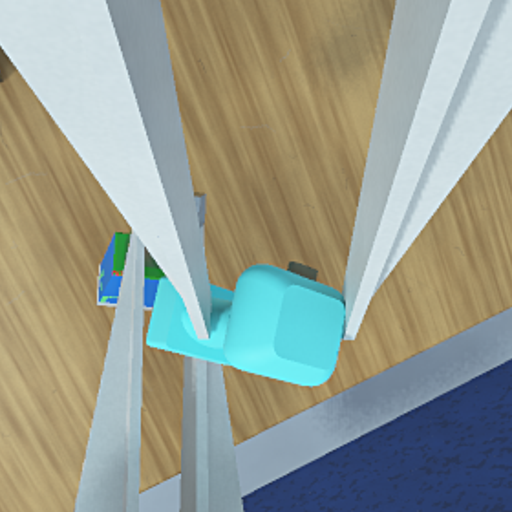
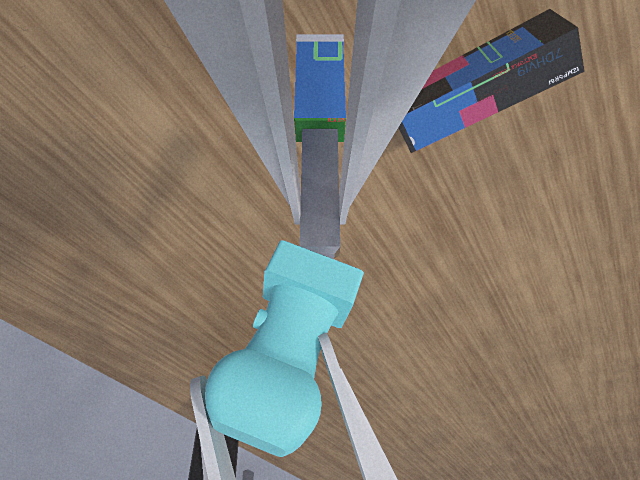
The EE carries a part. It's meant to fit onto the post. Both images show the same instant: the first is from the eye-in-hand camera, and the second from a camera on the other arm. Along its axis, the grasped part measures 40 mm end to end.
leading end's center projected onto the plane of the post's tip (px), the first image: (176, 334)
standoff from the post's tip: 18.2 mm
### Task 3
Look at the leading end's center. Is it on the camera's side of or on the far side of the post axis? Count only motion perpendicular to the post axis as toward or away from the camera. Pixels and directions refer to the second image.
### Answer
camera's side
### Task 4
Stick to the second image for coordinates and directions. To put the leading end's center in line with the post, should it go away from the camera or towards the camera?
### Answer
away
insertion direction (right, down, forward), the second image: [0.00, -0.90, 0.44]
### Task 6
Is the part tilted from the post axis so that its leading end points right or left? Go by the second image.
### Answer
right
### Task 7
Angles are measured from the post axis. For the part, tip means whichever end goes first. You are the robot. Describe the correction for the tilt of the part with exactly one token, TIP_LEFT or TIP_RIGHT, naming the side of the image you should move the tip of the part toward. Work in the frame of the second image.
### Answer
TIP_LEFT
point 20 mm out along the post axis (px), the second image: (319, 315)
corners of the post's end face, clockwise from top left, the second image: (305, 254), (334, 254), (334, 258), (305, 258)
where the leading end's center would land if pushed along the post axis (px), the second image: (317, 205)
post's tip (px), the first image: (180, 201)
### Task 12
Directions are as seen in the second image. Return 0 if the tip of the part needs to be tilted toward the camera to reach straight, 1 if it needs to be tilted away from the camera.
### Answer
0
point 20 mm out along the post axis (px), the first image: (199, 172)
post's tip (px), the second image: (319, 256)
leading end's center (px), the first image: (193, 321)
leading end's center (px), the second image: (317, 270)
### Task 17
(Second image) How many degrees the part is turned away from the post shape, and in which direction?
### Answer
7° clockwise
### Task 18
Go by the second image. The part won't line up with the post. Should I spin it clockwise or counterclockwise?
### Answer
Spin it 7° counterclockwise.
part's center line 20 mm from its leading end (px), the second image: (286, 344)
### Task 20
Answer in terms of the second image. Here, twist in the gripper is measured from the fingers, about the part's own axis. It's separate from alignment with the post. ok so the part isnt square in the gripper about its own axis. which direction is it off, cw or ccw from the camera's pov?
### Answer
cw
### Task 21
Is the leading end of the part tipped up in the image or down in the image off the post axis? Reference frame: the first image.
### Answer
up
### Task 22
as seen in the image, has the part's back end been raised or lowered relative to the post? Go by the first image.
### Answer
it's been lowered.
